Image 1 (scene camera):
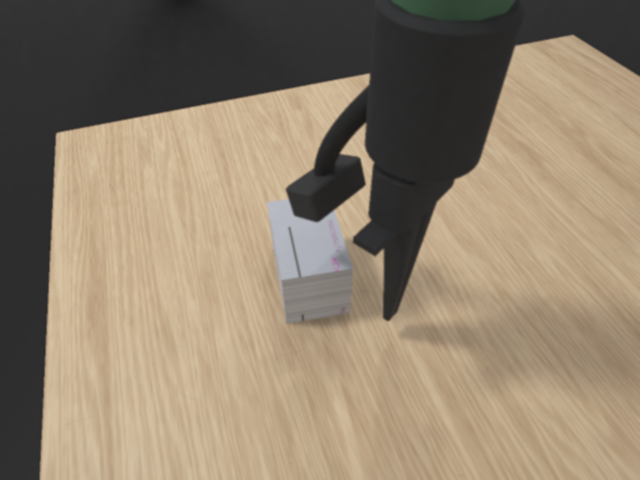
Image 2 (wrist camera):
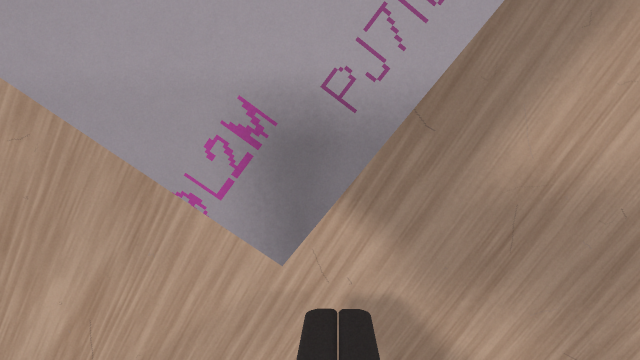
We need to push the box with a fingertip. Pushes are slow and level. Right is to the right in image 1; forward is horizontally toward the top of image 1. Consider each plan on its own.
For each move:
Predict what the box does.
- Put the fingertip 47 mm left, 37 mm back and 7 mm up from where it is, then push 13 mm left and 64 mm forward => It slides along with almost no turn.
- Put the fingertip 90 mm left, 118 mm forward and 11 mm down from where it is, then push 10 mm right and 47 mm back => It slides, and turns counterclockwise by about 15° (seen from above).
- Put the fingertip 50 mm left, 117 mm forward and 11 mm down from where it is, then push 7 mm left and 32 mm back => It slides along with almost no turn.
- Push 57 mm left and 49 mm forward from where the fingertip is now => It slides, and turns clockwise by about 5° (seen from above).
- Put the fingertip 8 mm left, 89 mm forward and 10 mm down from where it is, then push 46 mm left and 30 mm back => It slides along with almost no turn.
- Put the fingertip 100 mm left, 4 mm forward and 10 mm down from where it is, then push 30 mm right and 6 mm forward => It slides, and turns counterclockwise by about 20° (seen from above).
